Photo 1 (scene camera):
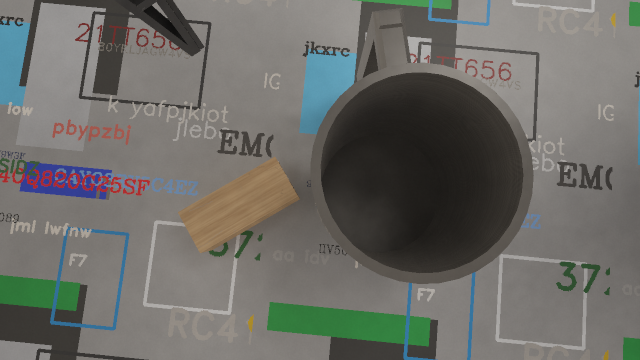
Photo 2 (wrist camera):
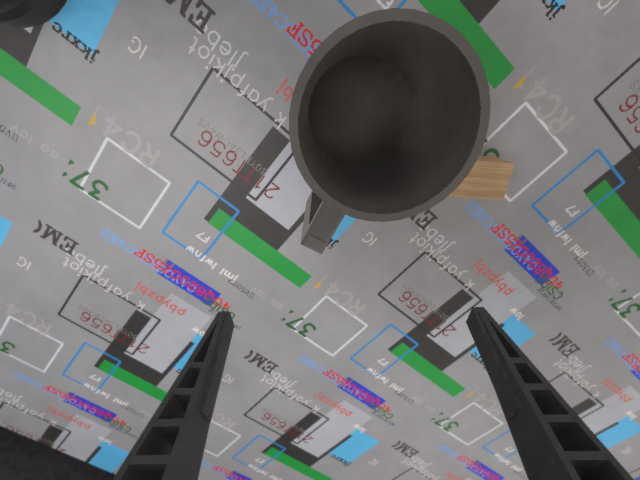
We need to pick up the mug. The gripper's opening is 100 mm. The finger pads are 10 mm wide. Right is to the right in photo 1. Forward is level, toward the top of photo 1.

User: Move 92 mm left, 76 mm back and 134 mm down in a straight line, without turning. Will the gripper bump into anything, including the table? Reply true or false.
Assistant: true
